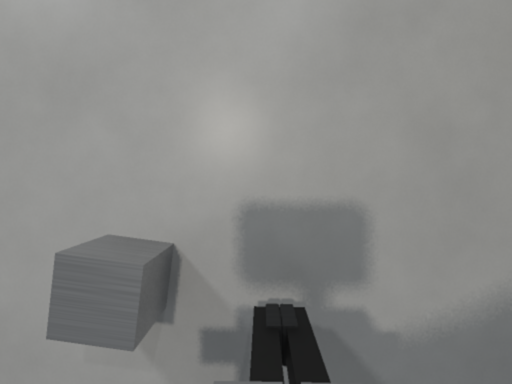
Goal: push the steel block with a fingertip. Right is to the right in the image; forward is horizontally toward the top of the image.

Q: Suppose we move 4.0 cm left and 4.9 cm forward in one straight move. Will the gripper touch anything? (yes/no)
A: no
